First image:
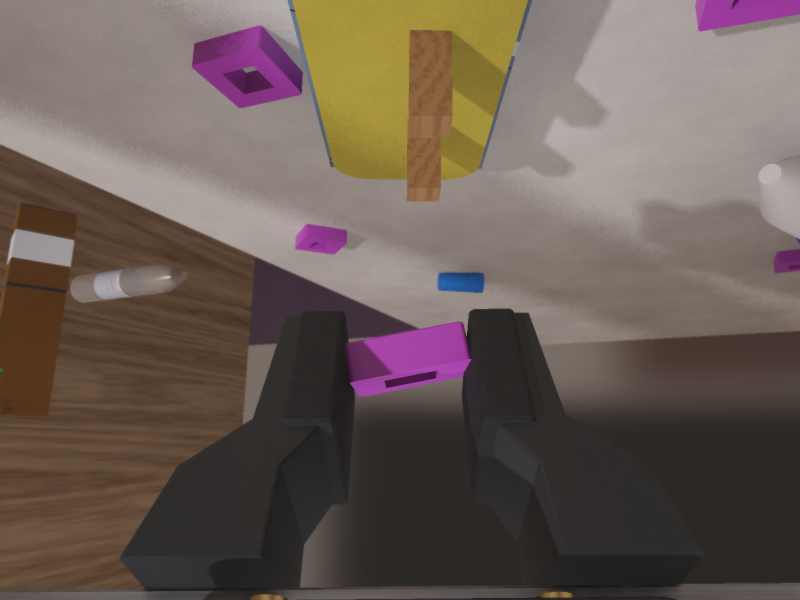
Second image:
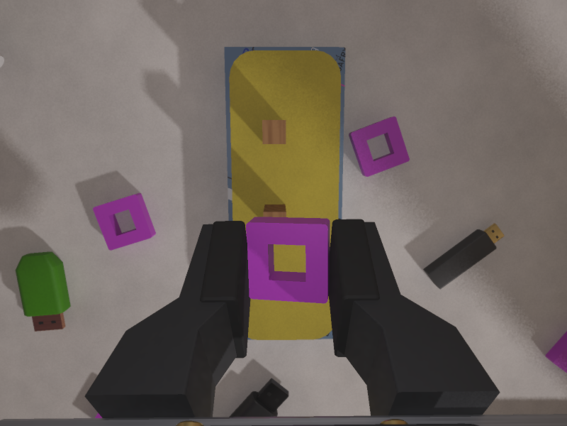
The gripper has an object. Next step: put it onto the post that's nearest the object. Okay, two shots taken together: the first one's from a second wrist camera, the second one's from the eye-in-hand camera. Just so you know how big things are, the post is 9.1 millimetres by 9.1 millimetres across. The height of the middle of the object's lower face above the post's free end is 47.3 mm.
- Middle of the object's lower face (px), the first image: [404, 344]
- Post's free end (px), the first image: [429, 127]
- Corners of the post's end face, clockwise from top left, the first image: [408, 115], [452, 116], [449, 138], [408, 137]
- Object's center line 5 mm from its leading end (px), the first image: [409, 369]
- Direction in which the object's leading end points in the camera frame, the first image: [-0.19, -0.94, 0.28]
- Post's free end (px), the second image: [274, 223]
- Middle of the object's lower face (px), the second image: [291, 254]
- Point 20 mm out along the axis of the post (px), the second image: [274, 233]
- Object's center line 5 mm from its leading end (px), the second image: [288, 260]
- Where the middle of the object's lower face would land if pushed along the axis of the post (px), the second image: [287, 223]
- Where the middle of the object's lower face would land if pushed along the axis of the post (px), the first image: [406, 126]

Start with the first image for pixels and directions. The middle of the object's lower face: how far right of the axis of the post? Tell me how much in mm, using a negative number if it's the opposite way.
-5.0

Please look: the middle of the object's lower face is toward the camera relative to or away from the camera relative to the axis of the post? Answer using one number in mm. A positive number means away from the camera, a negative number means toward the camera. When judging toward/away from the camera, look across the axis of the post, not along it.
-0.3

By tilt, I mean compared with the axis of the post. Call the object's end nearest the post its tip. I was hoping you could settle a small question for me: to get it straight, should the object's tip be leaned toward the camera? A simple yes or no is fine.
Yes

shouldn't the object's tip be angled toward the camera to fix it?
yes

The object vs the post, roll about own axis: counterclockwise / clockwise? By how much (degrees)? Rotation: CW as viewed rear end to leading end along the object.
1° counterclockwise
